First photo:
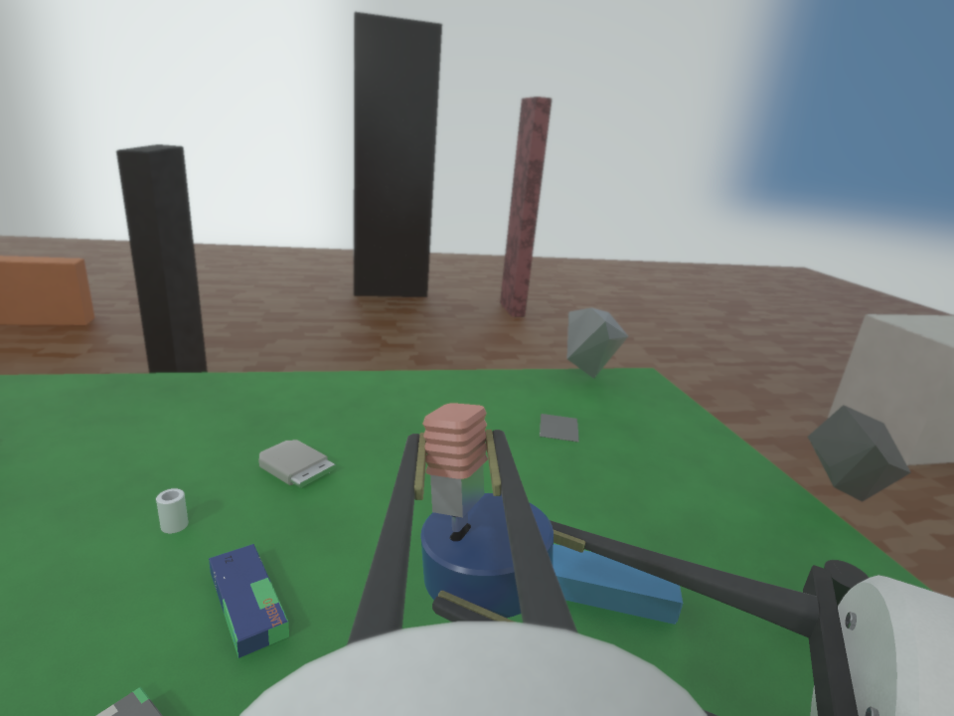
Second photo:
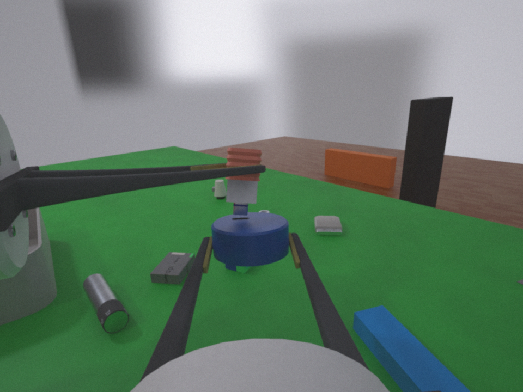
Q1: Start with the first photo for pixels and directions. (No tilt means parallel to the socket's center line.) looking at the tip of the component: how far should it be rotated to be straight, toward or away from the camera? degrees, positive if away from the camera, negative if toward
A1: +7°
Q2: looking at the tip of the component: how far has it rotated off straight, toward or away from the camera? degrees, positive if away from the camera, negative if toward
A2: -7°
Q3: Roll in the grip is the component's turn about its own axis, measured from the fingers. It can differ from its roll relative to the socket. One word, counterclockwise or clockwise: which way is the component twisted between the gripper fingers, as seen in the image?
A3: clockwise
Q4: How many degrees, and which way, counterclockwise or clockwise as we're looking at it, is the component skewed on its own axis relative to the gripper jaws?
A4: 26 degrees clockwise
